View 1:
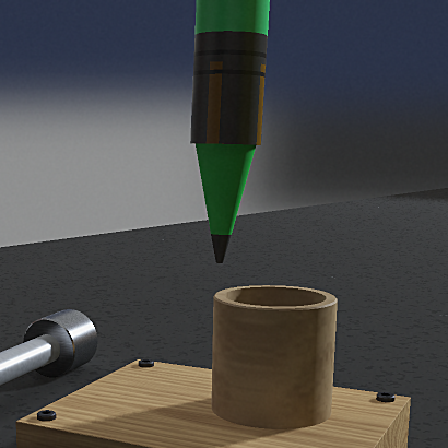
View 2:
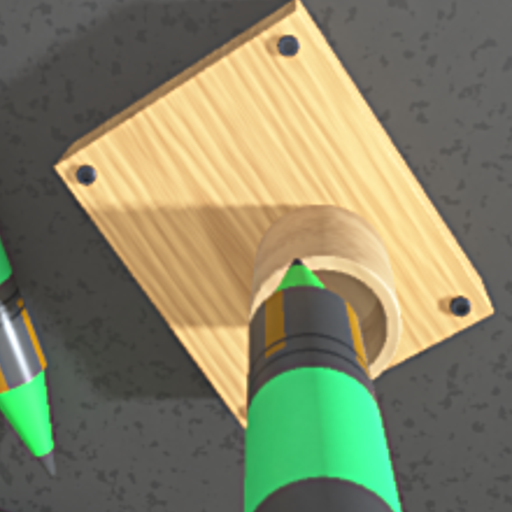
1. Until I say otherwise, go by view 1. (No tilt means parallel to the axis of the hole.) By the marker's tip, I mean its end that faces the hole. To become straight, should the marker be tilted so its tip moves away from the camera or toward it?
It should be tilted so its tip moves away from the camera.
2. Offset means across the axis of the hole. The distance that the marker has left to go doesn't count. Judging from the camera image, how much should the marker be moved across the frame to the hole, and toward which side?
14.3 mm toward the right
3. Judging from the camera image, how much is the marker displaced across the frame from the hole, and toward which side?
14.3 mm toward the left
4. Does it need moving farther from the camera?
No.
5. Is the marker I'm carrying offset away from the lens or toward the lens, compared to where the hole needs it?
It's offset away from the lens.
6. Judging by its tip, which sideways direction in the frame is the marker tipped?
Left
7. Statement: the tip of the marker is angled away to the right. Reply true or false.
false
